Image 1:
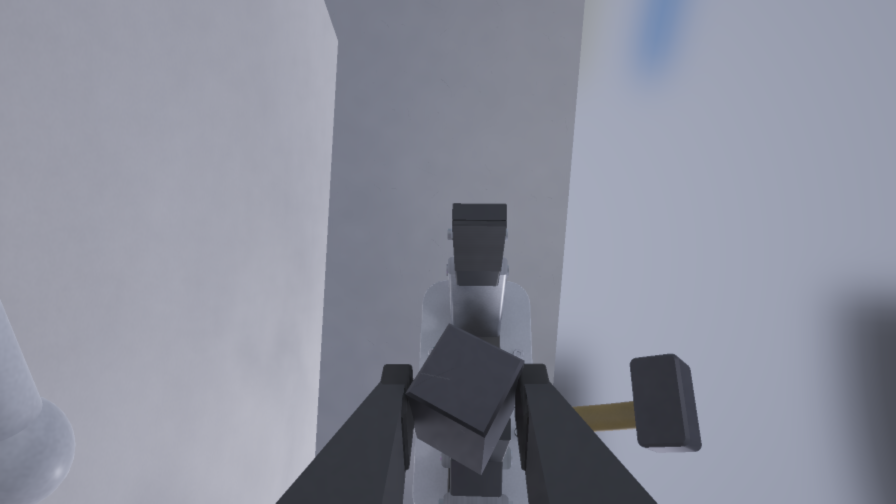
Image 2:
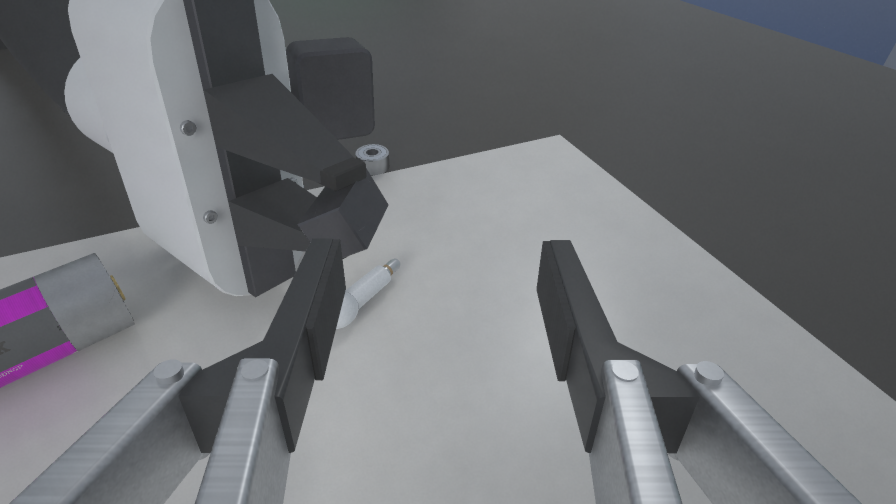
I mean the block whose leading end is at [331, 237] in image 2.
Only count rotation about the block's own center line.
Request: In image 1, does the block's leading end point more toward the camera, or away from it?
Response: away

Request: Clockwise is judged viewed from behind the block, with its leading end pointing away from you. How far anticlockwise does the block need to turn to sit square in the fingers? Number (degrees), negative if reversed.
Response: 28.9

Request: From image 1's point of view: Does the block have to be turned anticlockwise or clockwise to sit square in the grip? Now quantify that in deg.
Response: 28.9 degrees anticlockwise
